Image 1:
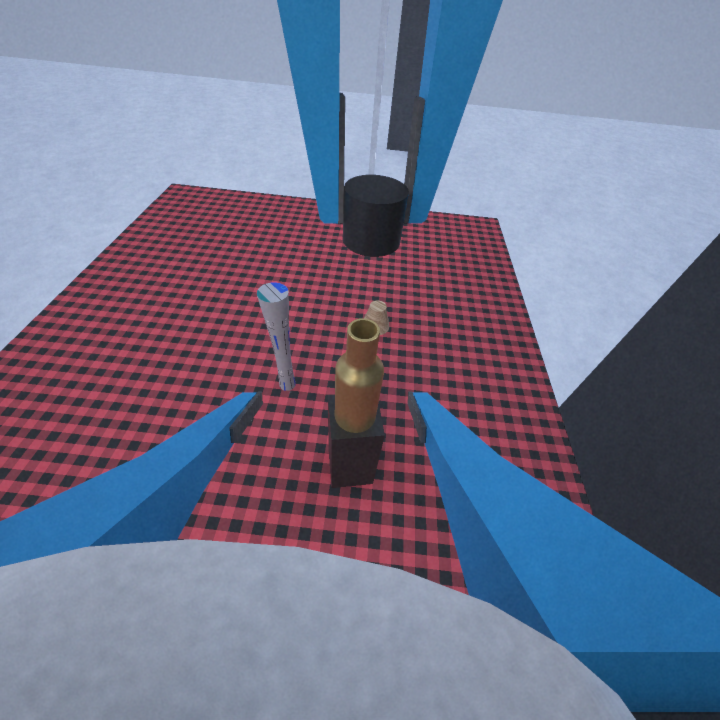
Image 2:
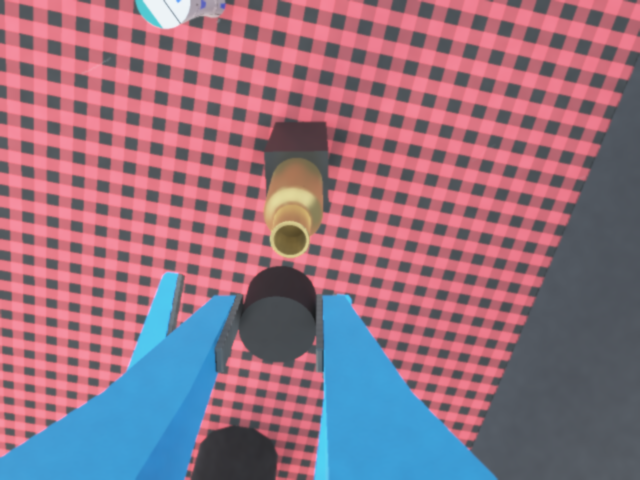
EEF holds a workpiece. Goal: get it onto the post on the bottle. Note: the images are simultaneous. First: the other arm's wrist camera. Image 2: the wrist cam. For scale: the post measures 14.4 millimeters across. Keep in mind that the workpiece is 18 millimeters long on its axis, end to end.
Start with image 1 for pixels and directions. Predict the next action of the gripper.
It's lined up and straight, so push it straight on.
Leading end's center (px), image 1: (371, 240)
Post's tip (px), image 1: (363, 329)
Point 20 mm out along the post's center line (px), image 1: (367, 293)
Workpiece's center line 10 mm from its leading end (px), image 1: (374, 212)
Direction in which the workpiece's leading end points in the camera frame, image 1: [-0.07, 0.64, 0.76]
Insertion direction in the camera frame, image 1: [-0.06, 0.64, 0.76]
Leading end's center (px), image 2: (281, 296)
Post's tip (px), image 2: (290, 240)
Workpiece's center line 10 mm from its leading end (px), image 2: (279, 314)
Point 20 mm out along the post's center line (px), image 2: (287, 264)
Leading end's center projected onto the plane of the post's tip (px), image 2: (288, 238)
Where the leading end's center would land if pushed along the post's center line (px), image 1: (362, 328)

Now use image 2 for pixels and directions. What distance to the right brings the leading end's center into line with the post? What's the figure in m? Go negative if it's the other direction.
0.000
